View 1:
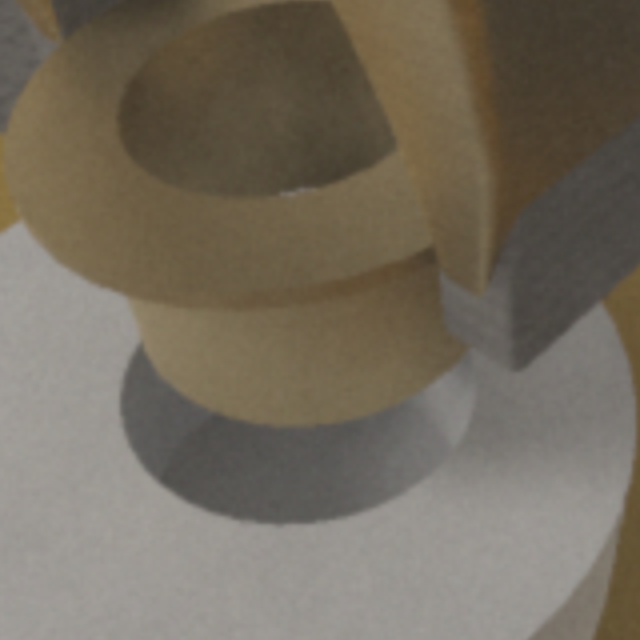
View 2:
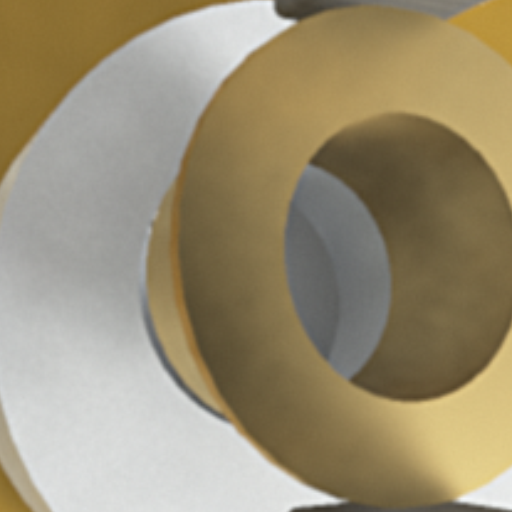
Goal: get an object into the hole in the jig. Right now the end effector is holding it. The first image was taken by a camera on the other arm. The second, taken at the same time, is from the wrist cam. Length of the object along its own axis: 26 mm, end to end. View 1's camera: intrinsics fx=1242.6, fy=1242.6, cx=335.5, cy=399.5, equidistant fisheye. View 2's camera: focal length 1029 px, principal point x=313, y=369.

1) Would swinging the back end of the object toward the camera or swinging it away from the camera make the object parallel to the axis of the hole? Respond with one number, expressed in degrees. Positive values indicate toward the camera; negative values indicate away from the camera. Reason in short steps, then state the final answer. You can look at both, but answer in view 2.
Leading end at x=291, y=280
20 mm back along its center line: x=380, y=263
If it were straight, that would be at x=367, y=262
The difference has a component of 13.6 px away from the camera
At about 8.06 px/mm, that's 13.6 / 8.06 = 1.7 mm
Its back end leans asin(1.7 / 20) = 5° that way, so its leading end points toward the camera
So: 5

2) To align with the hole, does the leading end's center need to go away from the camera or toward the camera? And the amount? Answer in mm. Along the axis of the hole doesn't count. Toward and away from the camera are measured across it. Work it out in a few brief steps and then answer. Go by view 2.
View 2: leading end at x=291, y=280, hole at x=280, y=288
View 1: leading end at x=314, y=281, hole at x=296, y=380
Let g be the gap along the axis, d the offset away from view 2's camera, and s the offset downward in view 2
s ≈ -0.8 mm
In view 2 it looks 1.5 mm out along the axis: 0.41 g + 0.91 d + 0.01 s = 1.5
In view 1 it looks 10.2 mm out along the axis: 0.69 g - 0.56 d + 0.47 s = 10.2
Solving: g = 12.2 mm, d = -3.8 mm
So: away, 3.8 mm

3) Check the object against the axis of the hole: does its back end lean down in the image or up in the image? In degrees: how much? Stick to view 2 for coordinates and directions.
down, 1°
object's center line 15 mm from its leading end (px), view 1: x=293, y=175
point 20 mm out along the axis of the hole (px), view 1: x=280, y=244
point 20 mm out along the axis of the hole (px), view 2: x=347, y=274
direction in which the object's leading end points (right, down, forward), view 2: [-0.50, 0.02, 0.86]
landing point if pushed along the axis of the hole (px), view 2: x=254, y=288
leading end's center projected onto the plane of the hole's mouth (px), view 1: x=321, y=362
